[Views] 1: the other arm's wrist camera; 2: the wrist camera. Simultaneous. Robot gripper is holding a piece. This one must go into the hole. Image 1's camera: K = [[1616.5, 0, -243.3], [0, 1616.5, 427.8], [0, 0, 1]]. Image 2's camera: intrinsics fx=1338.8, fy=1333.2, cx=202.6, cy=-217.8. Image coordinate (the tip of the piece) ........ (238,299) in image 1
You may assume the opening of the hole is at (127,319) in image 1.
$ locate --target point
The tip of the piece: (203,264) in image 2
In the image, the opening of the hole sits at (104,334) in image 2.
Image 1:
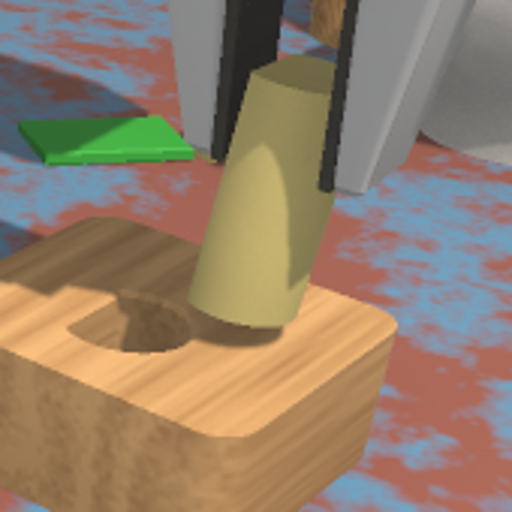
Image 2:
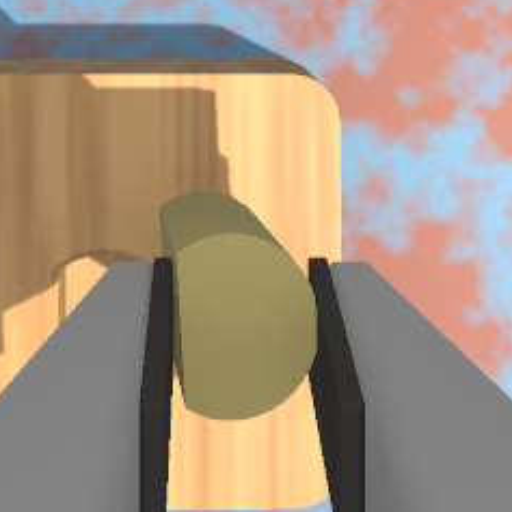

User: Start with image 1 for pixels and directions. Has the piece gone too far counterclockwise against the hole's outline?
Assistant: Yes
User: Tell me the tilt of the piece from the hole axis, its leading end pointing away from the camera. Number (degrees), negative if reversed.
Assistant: -1.6
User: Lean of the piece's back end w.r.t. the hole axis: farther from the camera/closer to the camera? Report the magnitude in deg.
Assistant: Farther, 1.6 degrees
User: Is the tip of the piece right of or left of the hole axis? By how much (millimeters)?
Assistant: Right, 17.0 mm
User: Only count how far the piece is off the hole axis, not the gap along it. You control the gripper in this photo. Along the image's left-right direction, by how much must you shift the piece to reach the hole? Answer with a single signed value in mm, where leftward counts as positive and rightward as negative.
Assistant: +17.0 mm
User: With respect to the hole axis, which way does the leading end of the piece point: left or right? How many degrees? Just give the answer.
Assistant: Left, 4.8 degrees
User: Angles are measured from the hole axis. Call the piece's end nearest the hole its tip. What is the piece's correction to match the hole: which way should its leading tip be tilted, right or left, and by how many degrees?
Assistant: Right, 4.8 degrees
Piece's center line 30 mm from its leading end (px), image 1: (290,126)
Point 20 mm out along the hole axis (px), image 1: (145,209)
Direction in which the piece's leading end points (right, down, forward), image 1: [-0.12, 0.85, 0.52]
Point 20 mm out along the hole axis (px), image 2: (95,381)
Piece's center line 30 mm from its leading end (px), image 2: (223,309)
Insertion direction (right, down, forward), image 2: [-0.02, 0.12, 0.99]
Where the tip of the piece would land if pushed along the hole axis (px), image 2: (202,255)
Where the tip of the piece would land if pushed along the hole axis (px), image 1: (232,327)
